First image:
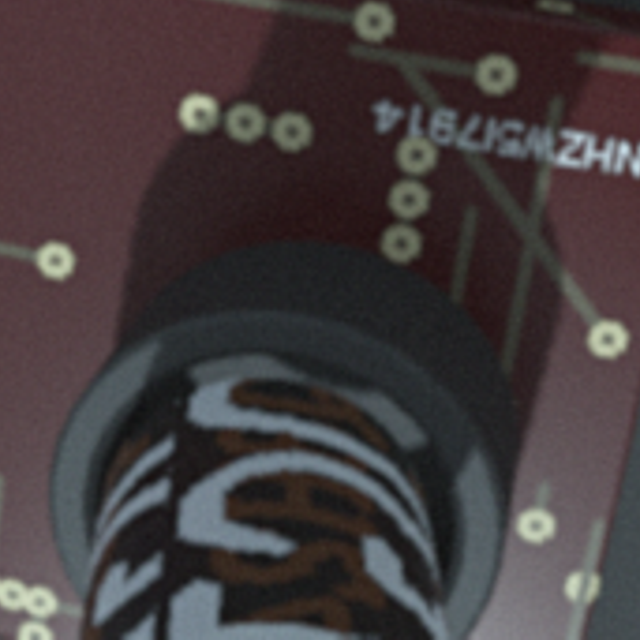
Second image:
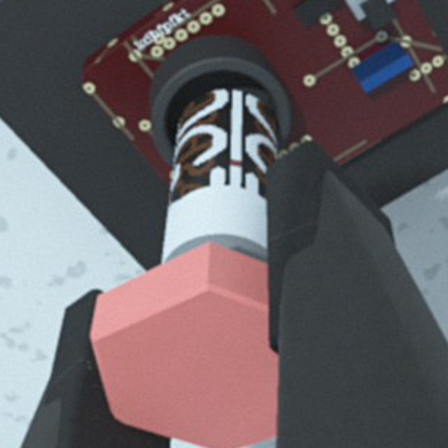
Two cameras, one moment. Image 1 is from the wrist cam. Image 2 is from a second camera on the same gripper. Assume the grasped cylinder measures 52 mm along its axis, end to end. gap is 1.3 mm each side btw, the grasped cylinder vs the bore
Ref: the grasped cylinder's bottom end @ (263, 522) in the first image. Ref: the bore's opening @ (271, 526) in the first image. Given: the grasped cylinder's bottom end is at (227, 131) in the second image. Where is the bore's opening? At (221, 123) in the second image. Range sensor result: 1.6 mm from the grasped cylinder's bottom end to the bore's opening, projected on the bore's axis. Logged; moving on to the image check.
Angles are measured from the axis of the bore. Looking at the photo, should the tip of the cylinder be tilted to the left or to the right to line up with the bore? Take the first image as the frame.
To the right.

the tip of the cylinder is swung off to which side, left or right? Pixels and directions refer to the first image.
left
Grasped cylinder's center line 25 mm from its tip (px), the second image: (223, 229)

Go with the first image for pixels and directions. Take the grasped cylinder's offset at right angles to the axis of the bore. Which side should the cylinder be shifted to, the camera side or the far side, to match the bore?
The far side, 0.9 mm.
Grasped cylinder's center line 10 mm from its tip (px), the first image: (263, 616)

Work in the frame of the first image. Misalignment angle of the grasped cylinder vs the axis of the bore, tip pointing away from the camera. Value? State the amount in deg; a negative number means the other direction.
+4
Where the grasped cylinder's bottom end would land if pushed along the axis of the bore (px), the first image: (268, 509)
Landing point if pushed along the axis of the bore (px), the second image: (226, 127)
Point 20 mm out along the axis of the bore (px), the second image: (236, 183)

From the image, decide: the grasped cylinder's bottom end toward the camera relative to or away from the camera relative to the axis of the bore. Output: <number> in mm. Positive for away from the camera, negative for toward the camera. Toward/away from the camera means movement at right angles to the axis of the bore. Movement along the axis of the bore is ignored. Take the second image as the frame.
+0.8

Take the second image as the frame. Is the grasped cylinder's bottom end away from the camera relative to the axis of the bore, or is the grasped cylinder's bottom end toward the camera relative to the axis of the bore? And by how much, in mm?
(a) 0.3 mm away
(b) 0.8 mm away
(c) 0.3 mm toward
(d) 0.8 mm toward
b
